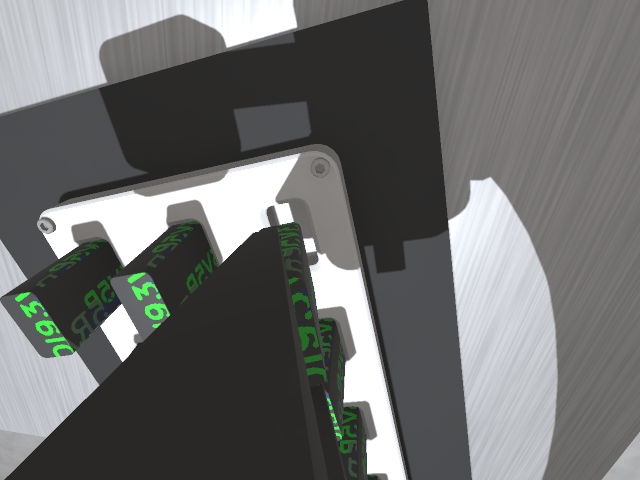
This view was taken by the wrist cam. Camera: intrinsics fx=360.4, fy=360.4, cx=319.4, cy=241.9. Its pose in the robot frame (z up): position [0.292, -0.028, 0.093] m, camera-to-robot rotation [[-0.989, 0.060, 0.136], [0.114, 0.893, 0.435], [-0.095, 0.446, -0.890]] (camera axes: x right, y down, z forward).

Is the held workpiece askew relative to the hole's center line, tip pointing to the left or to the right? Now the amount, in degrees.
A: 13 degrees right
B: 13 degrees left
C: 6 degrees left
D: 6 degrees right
C

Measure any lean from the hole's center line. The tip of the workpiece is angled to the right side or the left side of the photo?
It is angled to the left side.

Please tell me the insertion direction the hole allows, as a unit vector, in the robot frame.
[0.00, 0.00, -1.00]

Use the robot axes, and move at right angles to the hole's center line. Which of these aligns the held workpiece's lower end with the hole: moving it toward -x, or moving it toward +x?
+x

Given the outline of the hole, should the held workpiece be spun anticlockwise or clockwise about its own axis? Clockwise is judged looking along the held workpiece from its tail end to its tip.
anticlockwise

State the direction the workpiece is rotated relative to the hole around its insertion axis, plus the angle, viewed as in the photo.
clockwise, 2°

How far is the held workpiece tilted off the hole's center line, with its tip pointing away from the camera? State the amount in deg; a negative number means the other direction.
12

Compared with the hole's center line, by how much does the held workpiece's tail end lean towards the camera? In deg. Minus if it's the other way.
12

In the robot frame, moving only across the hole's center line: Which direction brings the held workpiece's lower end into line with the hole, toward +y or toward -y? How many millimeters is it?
+y, 0.1 mm

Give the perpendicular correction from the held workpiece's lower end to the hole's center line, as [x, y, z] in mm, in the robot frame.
[1.3, 0.1, 0.0]
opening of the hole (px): (292, 238)
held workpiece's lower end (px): (286, 263)
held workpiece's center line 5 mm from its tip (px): (286, 268)
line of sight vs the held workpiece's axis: 21 degrees
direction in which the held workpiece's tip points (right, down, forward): [-0.07, -0.30, 0.95]
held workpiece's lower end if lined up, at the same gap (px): (282, 263)
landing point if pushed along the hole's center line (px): (295, 238)
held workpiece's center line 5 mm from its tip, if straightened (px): (283, 271)
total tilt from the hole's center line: 13 degrees
